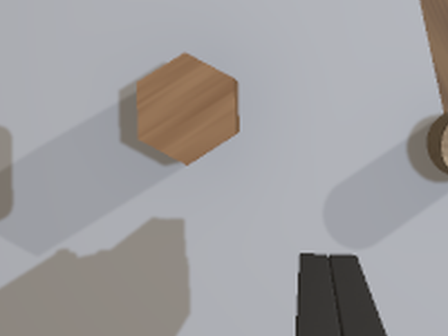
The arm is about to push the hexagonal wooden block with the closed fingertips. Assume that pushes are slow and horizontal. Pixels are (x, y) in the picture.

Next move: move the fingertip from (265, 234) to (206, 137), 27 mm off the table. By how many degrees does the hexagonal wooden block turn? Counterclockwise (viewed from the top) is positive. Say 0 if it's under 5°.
0
